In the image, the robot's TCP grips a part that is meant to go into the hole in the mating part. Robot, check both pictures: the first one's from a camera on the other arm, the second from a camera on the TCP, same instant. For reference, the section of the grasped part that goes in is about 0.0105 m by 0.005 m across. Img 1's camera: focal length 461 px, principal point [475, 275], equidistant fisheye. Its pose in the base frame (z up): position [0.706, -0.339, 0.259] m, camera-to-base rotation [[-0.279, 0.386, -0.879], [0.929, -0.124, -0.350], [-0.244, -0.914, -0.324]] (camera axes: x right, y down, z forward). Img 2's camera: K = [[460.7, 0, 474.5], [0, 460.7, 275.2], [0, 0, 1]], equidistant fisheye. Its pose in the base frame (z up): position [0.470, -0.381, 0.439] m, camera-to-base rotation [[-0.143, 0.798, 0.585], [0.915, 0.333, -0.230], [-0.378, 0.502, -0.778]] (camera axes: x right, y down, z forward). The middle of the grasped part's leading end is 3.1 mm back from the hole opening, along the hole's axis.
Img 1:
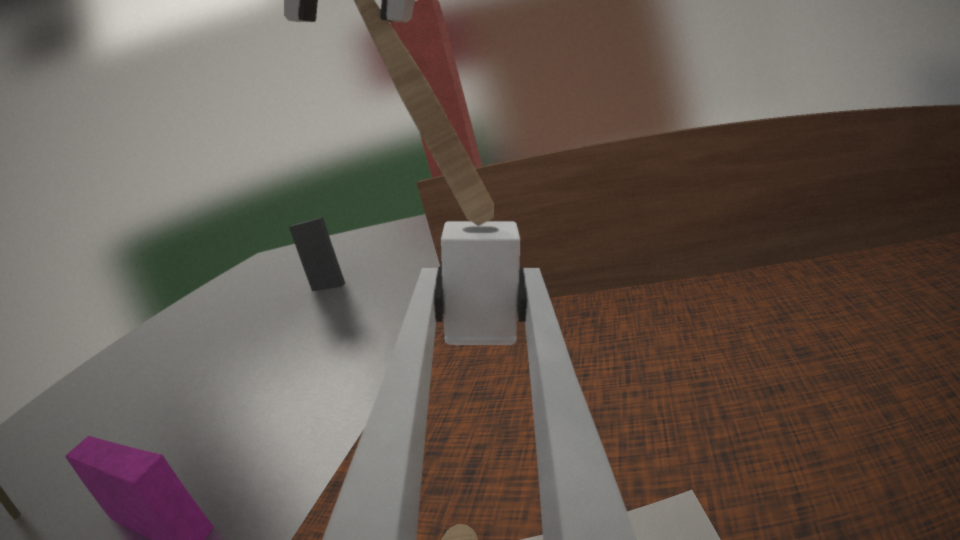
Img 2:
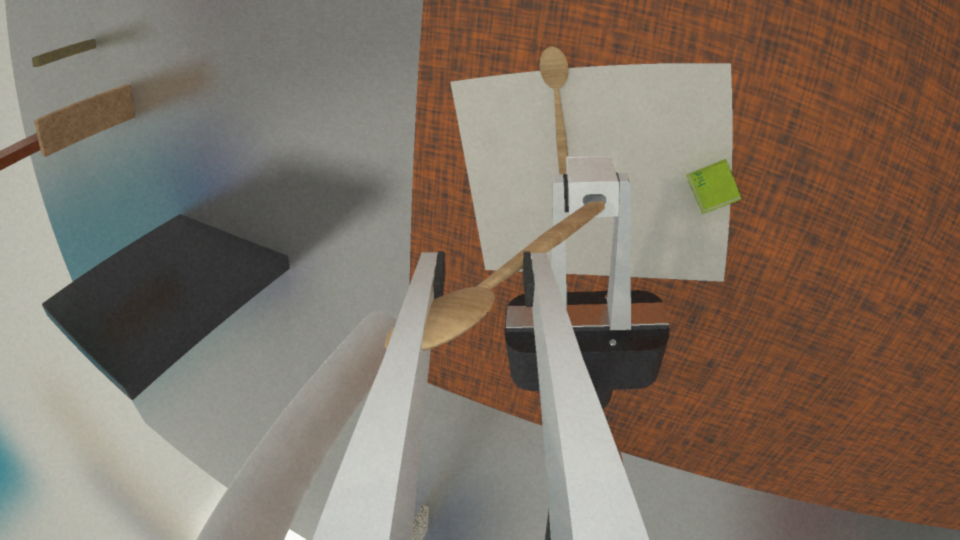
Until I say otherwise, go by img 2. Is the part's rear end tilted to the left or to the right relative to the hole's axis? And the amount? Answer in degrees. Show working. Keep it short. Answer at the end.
Leading end at [598, 204]
50 mm back along its center line: [552, 237]
If it were straight, that would be at [609, 257]
The difference has a component of 52.6 px to the left
At about 2.42 px/mm, that's 52.6 / 2.42 = 21.7 mm
Its rear end leans asin(21.7 / 50) = 26° that way, so its leading end points to the right
Final answer: Left, 26°
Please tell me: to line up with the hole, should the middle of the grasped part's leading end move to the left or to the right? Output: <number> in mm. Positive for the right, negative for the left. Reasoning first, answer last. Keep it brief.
Leading end at [598, 204], hole at [594, 200]
Gap along the axis ≈ 3.1 mm
Pushed straight in, it lands at [598, 201]
Its miss has a component of 3.2 px to the right
Scale that way ≈ 1.95 px/mm
Offset = 3.2 / 1.95 = 1.6 mm
Final answer: -1.6
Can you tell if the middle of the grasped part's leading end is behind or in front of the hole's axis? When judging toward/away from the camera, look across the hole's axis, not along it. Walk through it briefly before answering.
Img 2: leading end at [598, 204], hole at [594, 200]
Img 1: leading end at [486, 221], hole at [480, 229]
Let g be the gap along the axis, d the offset away from img 2's camera, and s the offset to the right in img 2
s ≈ 1.6 mm
In img 2 it looks 2.3 mm out along the axis: 0.44 g + 0.9 d - 0.01 s = 2.3
In img 1 it looks 2.8 mm out along the axis: 0.95 g - 0.3 d + 0.06 s = 2.8
Solving: g = 3.2 mm, d = 1.0 mm
Final answer: Behind
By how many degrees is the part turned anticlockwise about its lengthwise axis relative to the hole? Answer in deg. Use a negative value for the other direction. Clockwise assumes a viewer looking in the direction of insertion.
13
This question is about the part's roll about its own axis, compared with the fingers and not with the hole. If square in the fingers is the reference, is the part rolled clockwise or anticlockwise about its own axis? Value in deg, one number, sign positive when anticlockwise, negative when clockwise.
18
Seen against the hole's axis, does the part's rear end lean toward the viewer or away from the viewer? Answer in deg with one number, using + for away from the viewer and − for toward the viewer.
-14
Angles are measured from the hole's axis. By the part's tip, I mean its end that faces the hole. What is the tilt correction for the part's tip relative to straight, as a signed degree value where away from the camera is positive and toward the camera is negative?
-14°
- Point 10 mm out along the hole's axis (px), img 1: [480, 201]
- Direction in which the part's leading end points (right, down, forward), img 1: [0.47, 0.85, 0.23]
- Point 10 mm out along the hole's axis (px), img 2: [596, 209]
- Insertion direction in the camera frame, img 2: [0.14, -0.57, 0.81]
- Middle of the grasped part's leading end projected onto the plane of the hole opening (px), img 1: [485, 230]
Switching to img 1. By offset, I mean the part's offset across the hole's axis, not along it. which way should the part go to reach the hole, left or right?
left
